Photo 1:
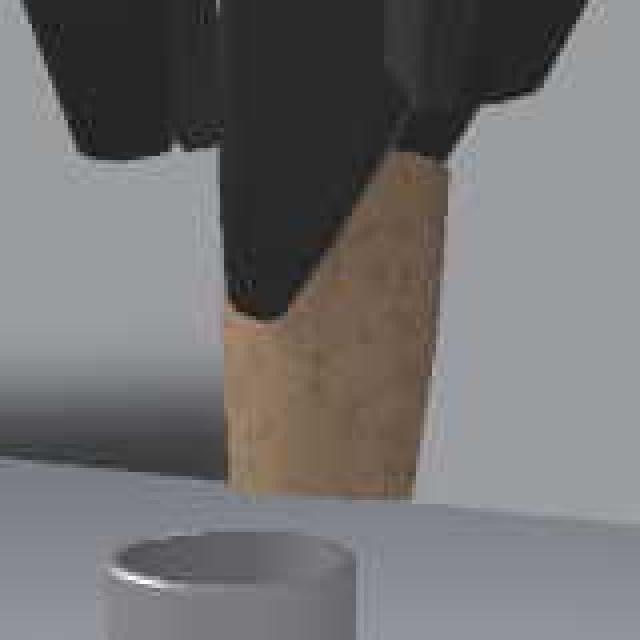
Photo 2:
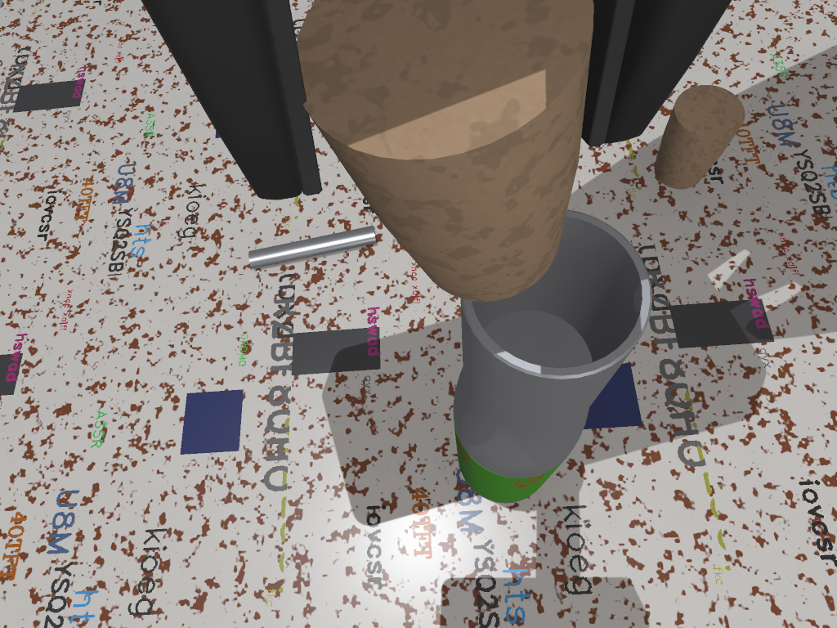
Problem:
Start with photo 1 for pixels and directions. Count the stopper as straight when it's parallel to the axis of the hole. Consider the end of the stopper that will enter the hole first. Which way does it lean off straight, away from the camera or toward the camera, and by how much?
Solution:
Toward the camera, 8°
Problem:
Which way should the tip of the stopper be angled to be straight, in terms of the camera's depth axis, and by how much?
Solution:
Away from the camera, 8°
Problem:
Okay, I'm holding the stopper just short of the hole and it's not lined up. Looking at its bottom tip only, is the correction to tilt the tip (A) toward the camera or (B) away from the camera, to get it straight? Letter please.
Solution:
B
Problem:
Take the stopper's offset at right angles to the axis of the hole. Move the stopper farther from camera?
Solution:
No
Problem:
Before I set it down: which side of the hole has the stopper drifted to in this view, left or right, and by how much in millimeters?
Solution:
Right, 10.8 millimeters
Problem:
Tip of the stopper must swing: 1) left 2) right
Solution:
2
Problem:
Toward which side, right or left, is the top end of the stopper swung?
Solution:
right
